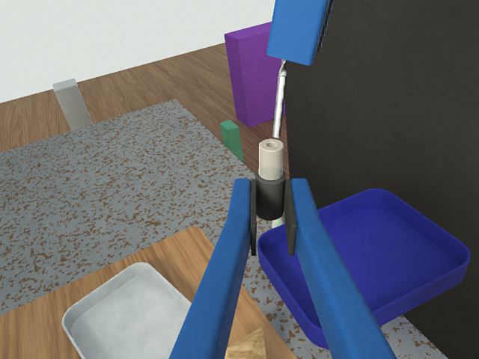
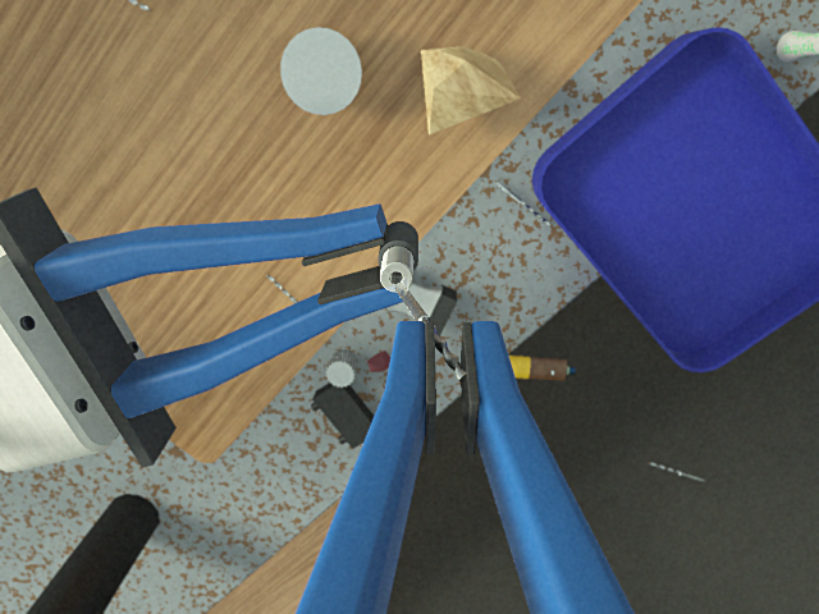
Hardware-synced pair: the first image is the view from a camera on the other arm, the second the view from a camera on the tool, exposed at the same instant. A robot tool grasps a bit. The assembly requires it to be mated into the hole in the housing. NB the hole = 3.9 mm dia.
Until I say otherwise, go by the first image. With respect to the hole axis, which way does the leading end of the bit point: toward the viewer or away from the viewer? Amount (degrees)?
Toward, 18°

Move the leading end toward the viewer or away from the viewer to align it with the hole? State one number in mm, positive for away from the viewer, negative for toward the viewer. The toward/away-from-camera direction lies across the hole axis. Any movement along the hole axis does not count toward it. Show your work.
The first image: leading end at [276, 137], hole at [271, 144]
The second image: leading end at [399, 287], hole at [396, 278]
Let g be the gap along the axis, d the offset away from the first image's camera, and s the offset to the right in the first image
s ≈ 1.8 mm
In the first image it looks 2.9 mm out along the axis: 0.87 g + 0.5 d = 2.9
In the second image it looks 1.2 mm across the axis (right is positive): 0.95 d + 0.32 s = 1.2
Solving: g = 3.0 mm, d = 0.7 mm
So: -0.7

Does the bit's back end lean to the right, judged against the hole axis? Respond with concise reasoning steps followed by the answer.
Leading end at [276, 137]
20 mm back along its center line: [281, 85]
If it were straight, that would be at [278, 89]
The difference has a component of 3.5 px to the right
At about 2.69 px/mm, that's 3.5 / 2.69 = 1.3 mm
Its back end leans asin(1.3 / 20) = 4° that way, so its leading end points to the left
So: Yes

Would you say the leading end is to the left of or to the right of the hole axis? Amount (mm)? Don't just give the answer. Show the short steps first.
Leading end at [276, 137], hole at [271, 144]
Gap along the axis ≈ 3.0 mm
Pushed straight in, it lands at [276, 143]
Its miss has a component of 4.6 px to the right
Scale that way ≈ 2.49 px/mm
Offset = 4.6 / 2.49 = 1.8 mm
So: Right, 1.8 mm

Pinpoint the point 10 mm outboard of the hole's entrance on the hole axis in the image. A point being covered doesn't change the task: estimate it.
[272, 121]

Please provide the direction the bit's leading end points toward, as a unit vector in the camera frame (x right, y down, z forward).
[-0.07, 0.95, 0.31]

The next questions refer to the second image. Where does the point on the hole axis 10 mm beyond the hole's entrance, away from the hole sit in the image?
[395, 291]

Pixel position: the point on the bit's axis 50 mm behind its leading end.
[460, 371]

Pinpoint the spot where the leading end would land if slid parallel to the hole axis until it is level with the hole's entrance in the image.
[399, 283]
